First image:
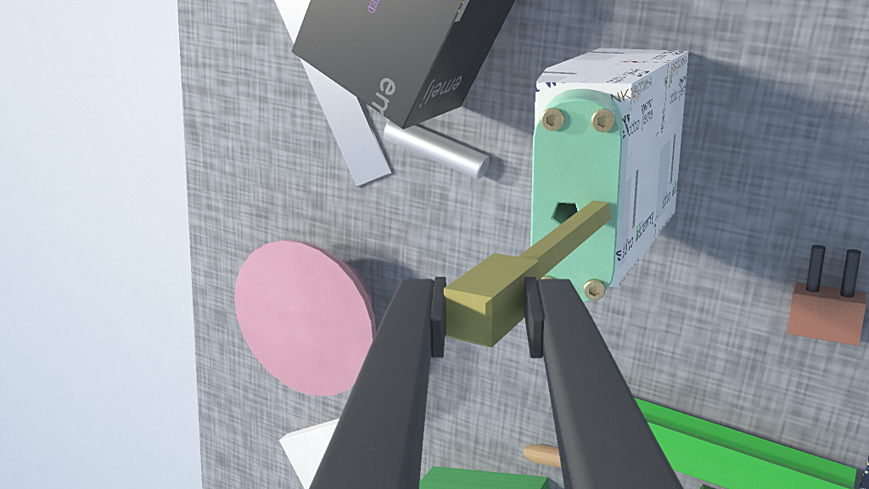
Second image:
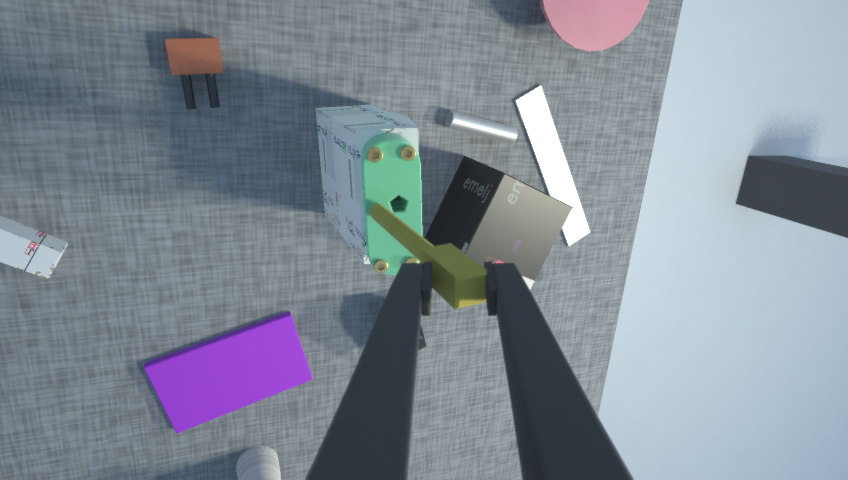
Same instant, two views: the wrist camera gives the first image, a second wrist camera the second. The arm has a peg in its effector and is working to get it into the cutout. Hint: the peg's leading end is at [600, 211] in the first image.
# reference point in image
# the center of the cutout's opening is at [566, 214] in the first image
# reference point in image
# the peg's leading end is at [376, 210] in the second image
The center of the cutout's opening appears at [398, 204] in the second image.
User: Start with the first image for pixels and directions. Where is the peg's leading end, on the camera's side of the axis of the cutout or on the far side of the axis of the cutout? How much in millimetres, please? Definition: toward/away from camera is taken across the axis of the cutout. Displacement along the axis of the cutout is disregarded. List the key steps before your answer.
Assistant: The first image: tip at [600, 211], cutout at [566, 214]
The second image: tip at [376, 210], cutout at [398, 204]
Let g be the gap along the axis, d the offset away from the first image's camera, and s the offset to the right in the first image
s ≈ 9.3 mm
In the first image it looks -3.2 mm out along the axis: 0.31 g + 0.95 d - 0.06 s = -3.2
In the second image it looks -0.6 mm out along the axis: 0.31 g - 0.87 d - 0.39 s = -0.6
Solving: g = 1.0 mm, d = -3.1 mm
Final answer: 3.1 mm to the camera's side

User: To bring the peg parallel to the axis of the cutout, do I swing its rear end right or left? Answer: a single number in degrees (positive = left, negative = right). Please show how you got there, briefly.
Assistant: Tip at [600, 211]
50 mm back along its center line: [532, 265]
If it were straight, that would be at [591, 275]
The difference has a component of 59.7 px left
At about 4.32 px/mm, that's 59.7 / 4.32 = 13.8 mm
Its rear end leans asin(13.8 / 50) = 16° that way, so its tip points right
Final answer: -16
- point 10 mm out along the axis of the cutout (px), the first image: [563, 225]
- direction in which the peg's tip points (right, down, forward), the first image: [0.49, -0.29, 0.82]
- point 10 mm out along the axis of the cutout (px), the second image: [400, 211]
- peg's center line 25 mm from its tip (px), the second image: [398, 228]
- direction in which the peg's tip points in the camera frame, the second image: [-0.41, -0.33, 0.85]
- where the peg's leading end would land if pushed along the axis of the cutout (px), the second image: [376, 209]
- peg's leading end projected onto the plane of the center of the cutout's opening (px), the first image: [600, 210]

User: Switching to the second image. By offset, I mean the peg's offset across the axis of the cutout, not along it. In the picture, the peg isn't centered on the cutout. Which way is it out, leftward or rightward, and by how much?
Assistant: Leftward, 9.8 mm

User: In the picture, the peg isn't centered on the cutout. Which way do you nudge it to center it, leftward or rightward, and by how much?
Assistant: Rightward, 9.8 mm
